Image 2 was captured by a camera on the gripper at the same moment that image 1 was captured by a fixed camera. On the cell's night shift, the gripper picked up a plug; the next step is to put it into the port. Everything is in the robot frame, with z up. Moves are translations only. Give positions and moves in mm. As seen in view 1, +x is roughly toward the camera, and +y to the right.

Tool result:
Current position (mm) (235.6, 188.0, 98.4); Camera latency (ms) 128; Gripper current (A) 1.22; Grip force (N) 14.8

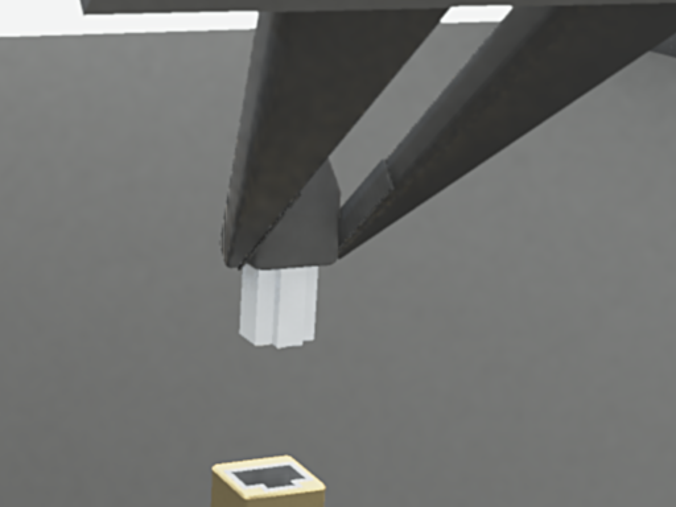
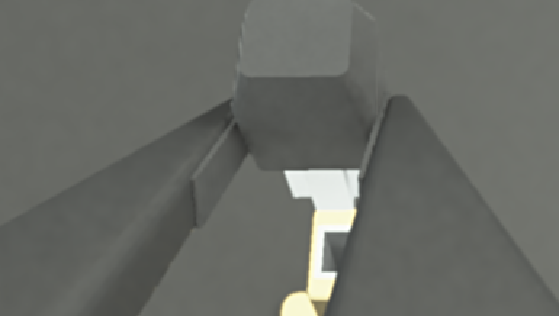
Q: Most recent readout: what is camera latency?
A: 128 ms
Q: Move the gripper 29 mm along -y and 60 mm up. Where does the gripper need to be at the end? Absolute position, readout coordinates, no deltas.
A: (235.6, 159.0, 158.4)
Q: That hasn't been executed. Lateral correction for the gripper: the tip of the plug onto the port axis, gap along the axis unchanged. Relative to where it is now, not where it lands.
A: (-0.3, -0.1, 0.0)
